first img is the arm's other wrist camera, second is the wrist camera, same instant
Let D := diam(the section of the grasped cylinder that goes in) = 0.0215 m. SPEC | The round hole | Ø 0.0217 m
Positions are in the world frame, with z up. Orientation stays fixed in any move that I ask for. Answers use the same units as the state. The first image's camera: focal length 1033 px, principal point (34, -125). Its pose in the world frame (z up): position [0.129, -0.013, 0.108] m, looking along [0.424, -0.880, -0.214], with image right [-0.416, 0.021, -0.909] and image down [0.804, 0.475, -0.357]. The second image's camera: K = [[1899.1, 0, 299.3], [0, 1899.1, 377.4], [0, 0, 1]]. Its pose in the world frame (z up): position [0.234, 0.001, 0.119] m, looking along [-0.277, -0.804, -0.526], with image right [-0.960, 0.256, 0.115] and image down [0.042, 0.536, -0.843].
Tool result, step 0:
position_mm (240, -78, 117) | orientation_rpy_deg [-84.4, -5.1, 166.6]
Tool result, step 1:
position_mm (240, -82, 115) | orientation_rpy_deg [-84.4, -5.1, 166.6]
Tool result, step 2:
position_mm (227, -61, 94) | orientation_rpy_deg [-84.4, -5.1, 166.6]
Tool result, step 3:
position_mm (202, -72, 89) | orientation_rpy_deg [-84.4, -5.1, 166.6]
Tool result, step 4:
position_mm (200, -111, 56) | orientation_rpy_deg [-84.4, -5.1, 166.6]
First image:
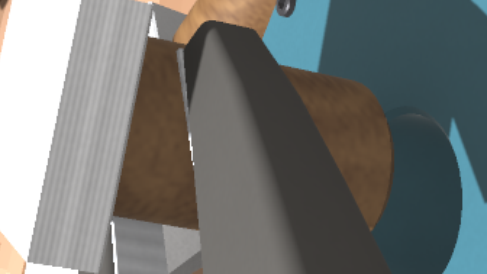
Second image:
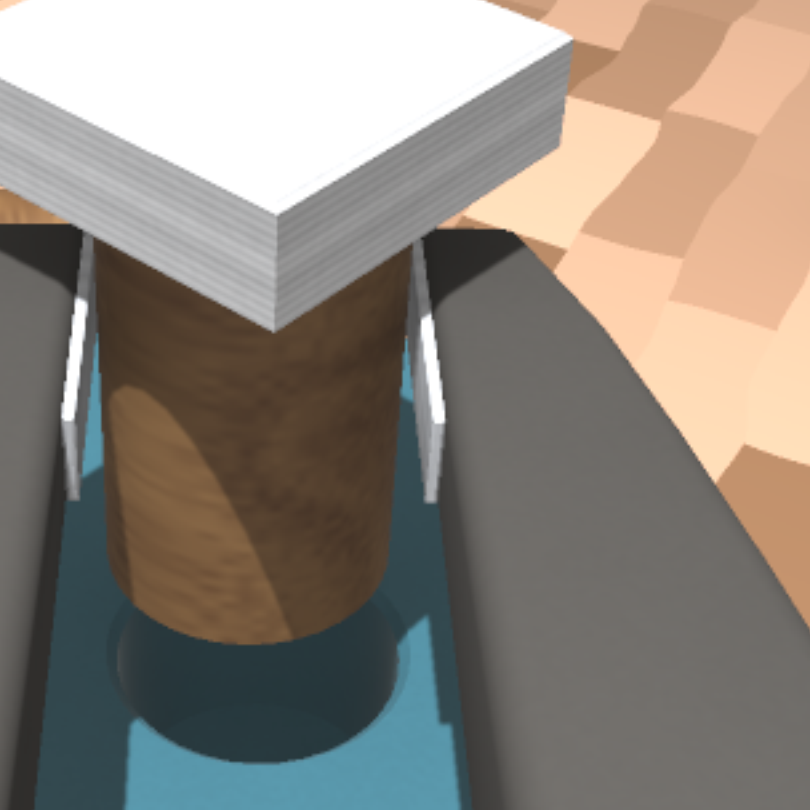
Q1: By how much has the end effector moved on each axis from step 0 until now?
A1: (-40, -33, -61)
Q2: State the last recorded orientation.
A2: [-84.4, -5.1, 166.6]
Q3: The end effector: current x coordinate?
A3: 200 mm
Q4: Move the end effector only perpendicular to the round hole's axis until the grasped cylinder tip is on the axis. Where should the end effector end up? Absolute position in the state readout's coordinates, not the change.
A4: (200, -107, 56)
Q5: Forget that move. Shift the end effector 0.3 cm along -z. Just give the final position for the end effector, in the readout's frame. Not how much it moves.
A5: (200, -111, 53)
